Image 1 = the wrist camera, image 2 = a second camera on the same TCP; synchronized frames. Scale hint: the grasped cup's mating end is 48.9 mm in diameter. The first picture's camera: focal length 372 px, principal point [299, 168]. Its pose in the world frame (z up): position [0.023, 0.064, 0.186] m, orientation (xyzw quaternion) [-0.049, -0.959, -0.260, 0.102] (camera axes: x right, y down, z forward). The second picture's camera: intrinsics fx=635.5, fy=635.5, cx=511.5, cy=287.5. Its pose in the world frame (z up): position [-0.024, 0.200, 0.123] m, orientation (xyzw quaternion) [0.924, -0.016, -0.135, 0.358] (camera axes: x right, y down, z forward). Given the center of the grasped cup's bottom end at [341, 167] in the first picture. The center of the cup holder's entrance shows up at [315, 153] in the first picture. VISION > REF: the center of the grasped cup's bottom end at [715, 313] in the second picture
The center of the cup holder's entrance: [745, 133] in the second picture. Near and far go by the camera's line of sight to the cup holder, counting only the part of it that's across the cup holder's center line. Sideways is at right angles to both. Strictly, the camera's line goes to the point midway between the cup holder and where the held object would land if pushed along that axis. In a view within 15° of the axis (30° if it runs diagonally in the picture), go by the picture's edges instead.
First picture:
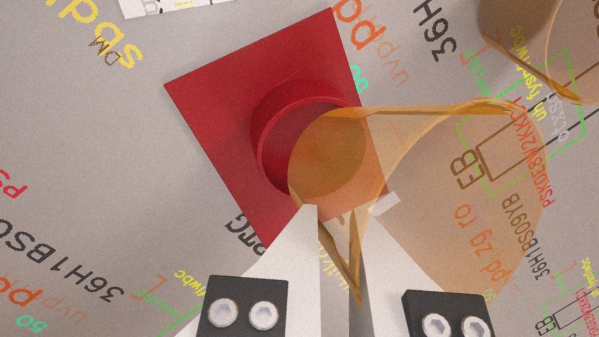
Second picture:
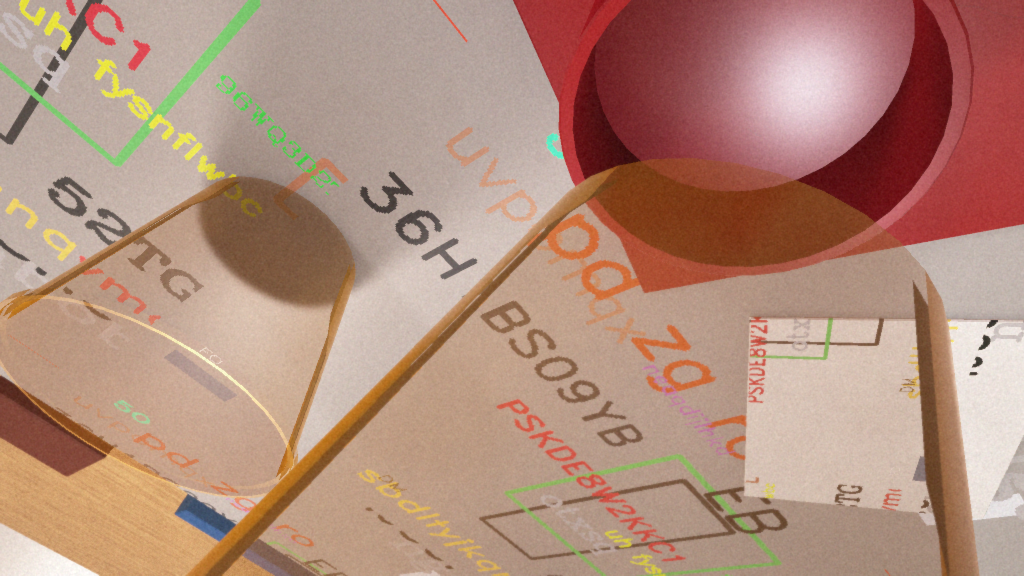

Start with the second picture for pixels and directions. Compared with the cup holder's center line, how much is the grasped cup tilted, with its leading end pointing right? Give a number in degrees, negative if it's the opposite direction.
16
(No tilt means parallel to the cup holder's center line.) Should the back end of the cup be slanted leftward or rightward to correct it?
It should be slanted rightward.
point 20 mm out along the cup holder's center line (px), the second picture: [748, 210]
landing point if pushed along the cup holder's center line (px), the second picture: [717, 182]
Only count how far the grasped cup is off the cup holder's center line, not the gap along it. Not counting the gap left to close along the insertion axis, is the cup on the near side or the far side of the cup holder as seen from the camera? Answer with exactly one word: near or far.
far
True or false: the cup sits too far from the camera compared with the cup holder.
True
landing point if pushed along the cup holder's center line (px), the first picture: [321, 136]
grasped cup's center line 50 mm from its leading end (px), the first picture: [436, 217]
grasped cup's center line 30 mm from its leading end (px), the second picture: [629, 532]
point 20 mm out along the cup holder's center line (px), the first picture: [326, 174]
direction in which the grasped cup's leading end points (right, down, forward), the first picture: [-0.46, -0.29, 0.84]
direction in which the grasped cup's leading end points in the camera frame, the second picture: [0.46, -0.73, 0.50]
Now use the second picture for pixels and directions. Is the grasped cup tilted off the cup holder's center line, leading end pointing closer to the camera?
yes
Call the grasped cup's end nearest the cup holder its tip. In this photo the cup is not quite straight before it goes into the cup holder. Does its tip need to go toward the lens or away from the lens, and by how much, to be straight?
Away from the lens, 8°
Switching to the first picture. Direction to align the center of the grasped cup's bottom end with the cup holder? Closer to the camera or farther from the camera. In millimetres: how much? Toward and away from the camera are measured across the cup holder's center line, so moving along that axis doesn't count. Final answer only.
farther, 6.3 mm
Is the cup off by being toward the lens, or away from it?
Toward the lens, 6.3 mm.
